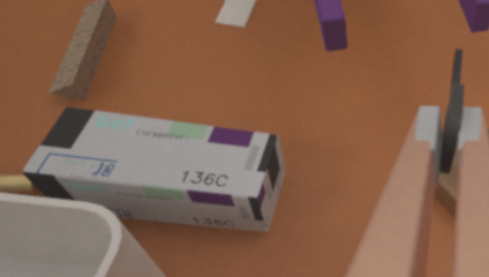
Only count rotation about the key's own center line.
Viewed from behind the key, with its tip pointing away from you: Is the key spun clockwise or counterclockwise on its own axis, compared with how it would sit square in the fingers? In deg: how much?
Clockwise, 12 deg

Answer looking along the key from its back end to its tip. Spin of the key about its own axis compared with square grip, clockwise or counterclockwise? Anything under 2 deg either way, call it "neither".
Clockwise
